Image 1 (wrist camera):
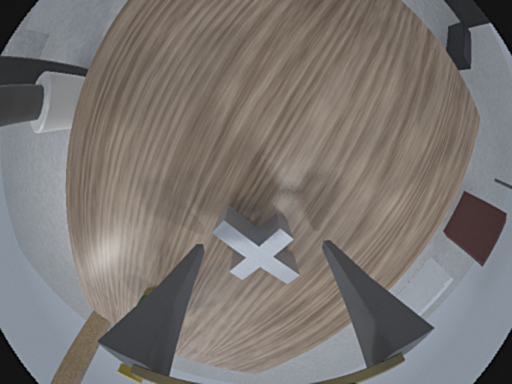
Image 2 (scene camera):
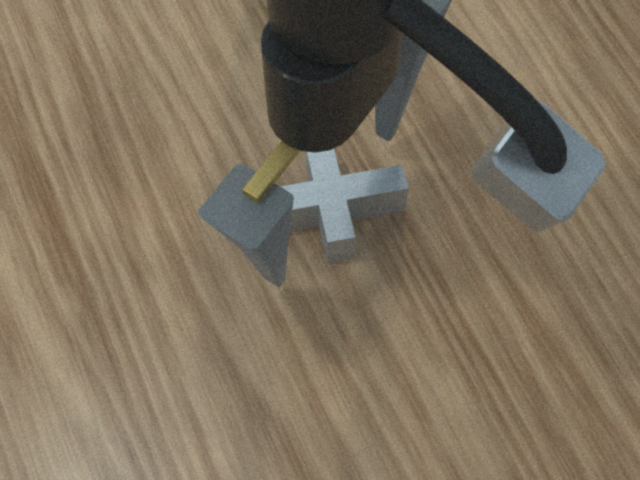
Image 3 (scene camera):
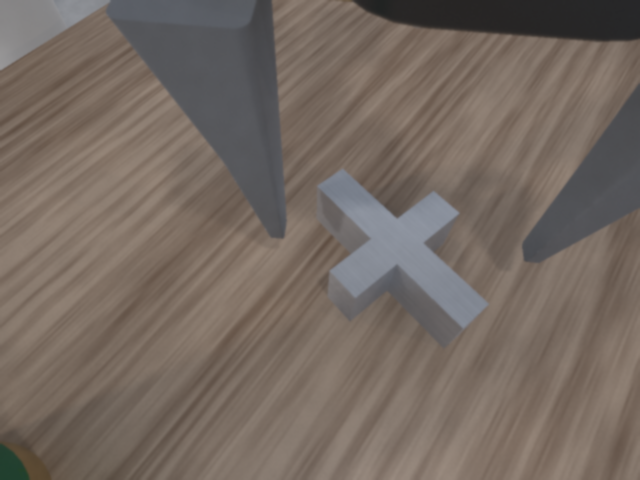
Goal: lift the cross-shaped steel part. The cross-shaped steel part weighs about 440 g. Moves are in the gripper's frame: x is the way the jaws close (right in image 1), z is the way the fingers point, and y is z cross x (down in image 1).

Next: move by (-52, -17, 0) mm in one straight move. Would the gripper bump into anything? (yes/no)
yes

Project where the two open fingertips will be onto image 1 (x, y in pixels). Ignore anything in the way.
(148, 229) and (262, 231)

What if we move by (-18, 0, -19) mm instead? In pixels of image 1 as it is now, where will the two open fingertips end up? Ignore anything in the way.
(177, 260) and (307, 260)

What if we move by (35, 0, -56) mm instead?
(239, 302) and (388, 281)
